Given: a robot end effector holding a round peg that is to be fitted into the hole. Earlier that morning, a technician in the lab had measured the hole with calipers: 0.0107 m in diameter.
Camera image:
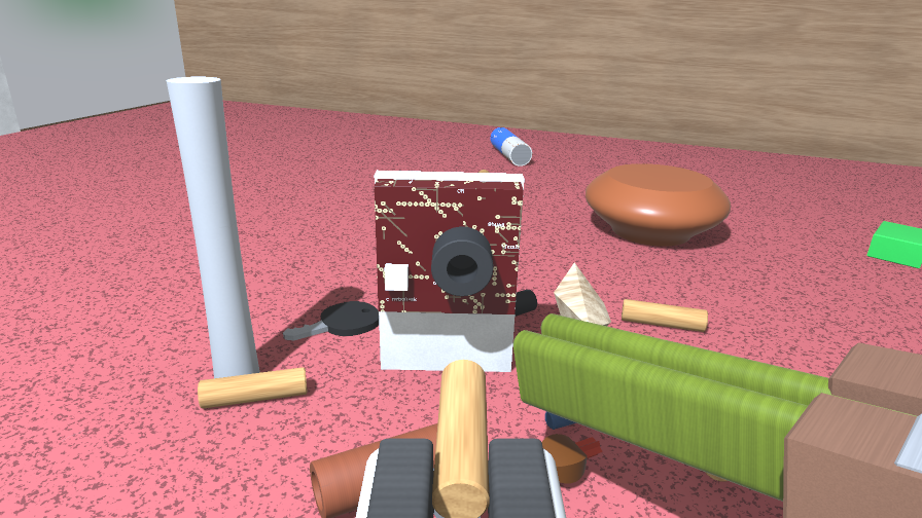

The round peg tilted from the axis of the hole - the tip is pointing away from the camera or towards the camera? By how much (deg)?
Towards, 1°
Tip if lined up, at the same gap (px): [462, 391]
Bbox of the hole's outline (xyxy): [446, 254, 477, 283]
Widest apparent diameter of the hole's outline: 31 px
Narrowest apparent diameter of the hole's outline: 28 px

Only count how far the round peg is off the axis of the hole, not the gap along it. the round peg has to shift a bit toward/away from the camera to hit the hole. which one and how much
away, 4.2 mm
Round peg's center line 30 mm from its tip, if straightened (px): [464, 468]
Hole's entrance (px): [462, 269]
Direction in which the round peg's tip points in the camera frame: [0.02, -0.42, 0.91]
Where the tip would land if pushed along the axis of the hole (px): [462, 257]
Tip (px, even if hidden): [463, 376]
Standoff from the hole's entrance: 69.4 mm

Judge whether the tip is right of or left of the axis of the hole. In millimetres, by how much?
Right, 0.2 mm
